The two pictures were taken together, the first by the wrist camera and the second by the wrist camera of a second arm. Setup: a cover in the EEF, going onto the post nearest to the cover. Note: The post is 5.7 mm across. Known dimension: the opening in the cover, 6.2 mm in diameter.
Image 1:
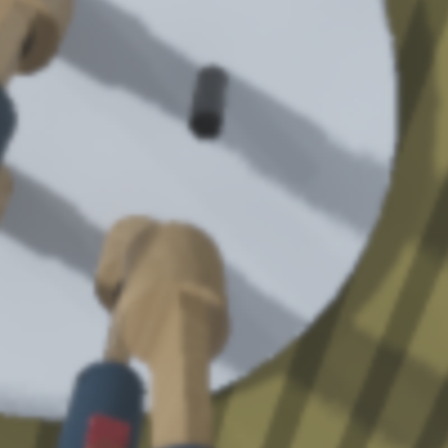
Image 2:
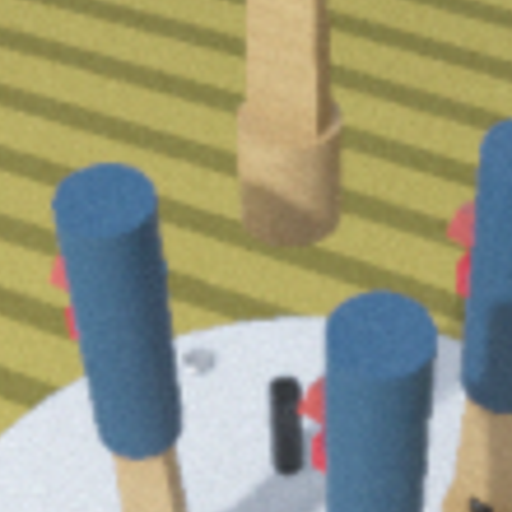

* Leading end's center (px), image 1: (173, 264)
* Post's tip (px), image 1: (205, 126)
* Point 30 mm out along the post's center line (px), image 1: (193, 210)
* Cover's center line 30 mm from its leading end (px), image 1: (179, 387)
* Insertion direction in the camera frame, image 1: [0.02, -0.62, 0.78]
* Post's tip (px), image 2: (284, 386)
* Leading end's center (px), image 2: (291, 215)
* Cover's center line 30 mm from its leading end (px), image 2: (288, 34)
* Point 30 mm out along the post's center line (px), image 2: (278, 258)
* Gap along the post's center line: 41 mm
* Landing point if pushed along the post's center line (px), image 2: (297, 398)
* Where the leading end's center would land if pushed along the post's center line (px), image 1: (193, 140)
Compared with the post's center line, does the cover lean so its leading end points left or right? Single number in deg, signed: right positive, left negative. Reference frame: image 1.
-6
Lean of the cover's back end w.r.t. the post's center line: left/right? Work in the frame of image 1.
Right
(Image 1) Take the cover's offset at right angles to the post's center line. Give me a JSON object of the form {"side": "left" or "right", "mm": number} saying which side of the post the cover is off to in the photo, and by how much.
{"side": "left", "mm": 2}
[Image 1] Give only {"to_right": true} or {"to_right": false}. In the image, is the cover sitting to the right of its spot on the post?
{"to_right": false}
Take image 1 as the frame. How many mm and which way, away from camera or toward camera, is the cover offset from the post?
3 mm away from the camera.
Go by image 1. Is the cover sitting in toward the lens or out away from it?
out
